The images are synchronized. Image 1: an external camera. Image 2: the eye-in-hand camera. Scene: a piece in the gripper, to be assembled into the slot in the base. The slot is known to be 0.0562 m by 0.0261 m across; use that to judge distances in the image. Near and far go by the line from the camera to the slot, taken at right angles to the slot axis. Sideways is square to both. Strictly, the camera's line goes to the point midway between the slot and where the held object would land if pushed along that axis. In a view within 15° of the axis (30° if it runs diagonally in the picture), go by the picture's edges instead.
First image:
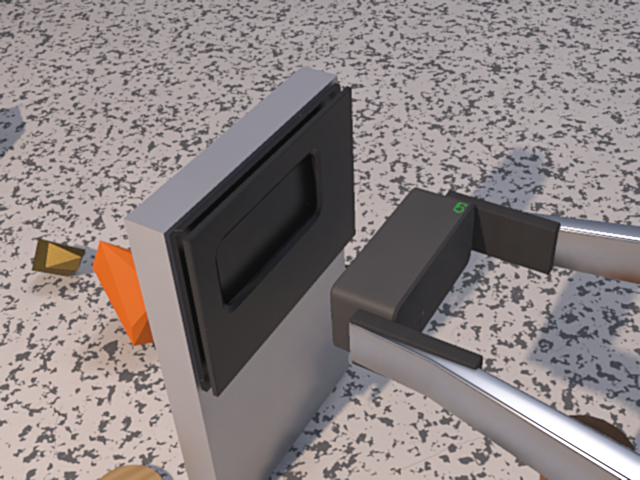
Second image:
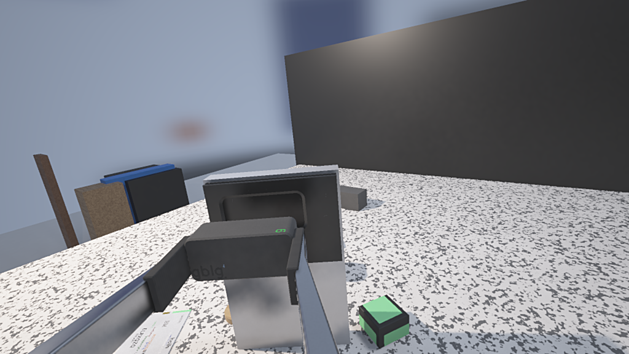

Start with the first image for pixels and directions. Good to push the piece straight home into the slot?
Yes. It's lined up and straight, so guide it straight in.

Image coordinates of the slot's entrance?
(274, 228)

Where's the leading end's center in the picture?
(375, 263)

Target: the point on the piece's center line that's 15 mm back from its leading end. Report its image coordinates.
(420, 278)

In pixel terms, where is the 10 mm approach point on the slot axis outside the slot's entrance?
(300, 237)

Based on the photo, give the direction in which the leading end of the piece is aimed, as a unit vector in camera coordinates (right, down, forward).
[-0.86, -0.29, 0.42]

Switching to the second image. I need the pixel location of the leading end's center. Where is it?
(250, 239)

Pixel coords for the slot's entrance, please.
(263, 213)

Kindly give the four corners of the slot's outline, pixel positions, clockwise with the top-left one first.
(220, 199), (301, 193), (305, 227), (227, 233)

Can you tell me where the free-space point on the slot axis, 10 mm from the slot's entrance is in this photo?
(260, 219)

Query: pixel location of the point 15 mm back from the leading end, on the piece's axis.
(243, 252)

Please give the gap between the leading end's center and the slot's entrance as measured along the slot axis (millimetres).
36.3

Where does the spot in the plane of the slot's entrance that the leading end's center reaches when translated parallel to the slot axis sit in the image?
(263, 213)

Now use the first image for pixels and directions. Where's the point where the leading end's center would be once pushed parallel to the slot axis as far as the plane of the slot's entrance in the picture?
(274, 228)
